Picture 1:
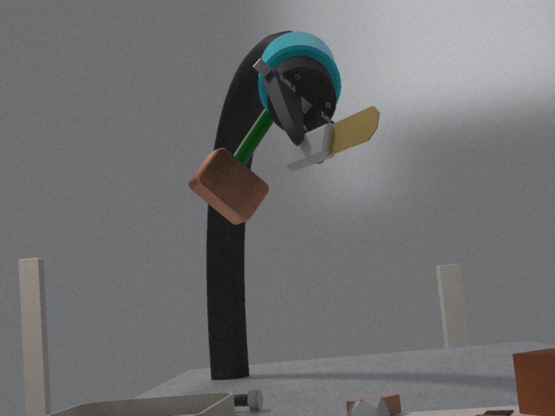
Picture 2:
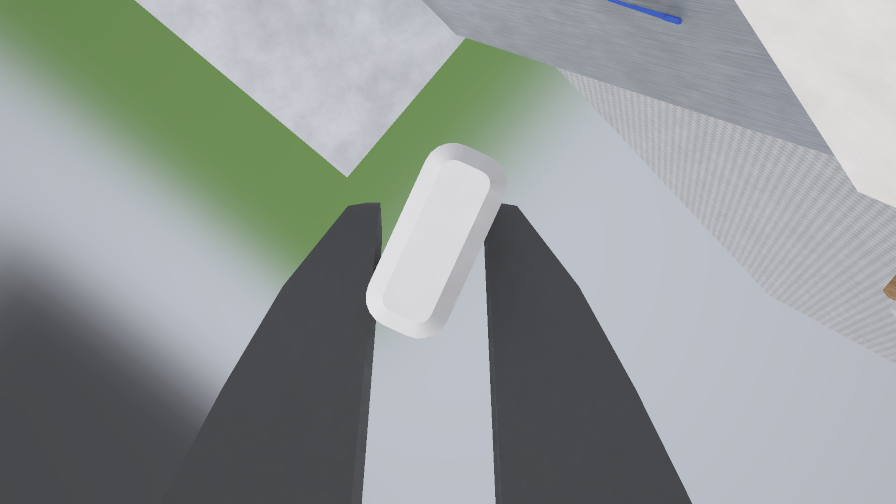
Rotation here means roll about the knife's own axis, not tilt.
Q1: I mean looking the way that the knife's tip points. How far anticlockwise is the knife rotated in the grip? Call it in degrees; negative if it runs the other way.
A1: -25
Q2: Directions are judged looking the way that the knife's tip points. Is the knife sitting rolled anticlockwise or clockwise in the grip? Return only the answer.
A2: clockwise
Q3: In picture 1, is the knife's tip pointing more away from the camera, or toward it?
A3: toward
